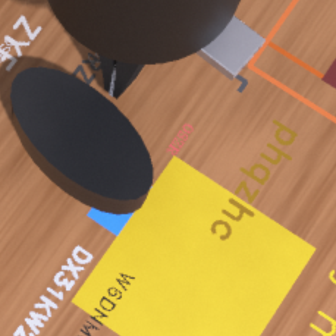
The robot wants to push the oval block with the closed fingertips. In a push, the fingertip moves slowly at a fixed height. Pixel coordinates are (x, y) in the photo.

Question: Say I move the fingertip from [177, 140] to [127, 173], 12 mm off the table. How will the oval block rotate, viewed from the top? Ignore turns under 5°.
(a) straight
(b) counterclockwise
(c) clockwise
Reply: c
